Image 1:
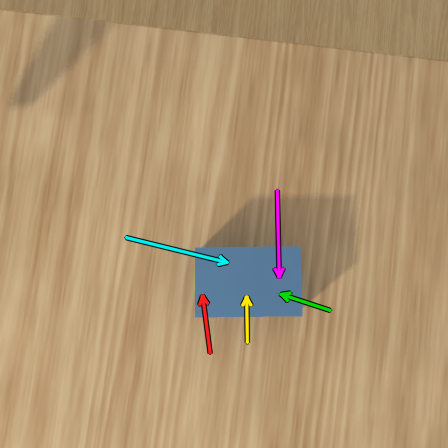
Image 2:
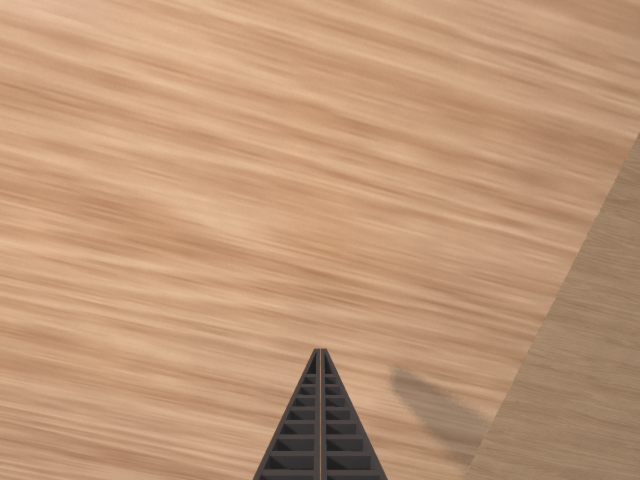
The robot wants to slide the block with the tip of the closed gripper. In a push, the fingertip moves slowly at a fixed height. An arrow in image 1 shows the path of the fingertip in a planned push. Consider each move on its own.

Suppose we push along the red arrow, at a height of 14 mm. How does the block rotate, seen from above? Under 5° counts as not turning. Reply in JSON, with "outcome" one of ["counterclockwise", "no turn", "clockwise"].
{"outcome": "clockwise"}

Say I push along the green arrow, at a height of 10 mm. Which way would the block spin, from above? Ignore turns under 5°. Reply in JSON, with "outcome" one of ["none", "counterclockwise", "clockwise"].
{"outcome": "none"}
